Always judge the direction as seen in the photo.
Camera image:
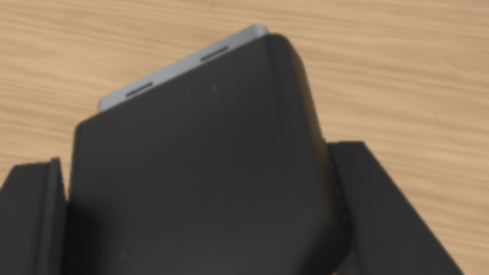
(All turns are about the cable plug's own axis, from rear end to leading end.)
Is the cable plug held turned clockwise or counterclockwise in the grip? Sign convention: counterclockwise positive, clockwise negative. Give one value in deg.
27
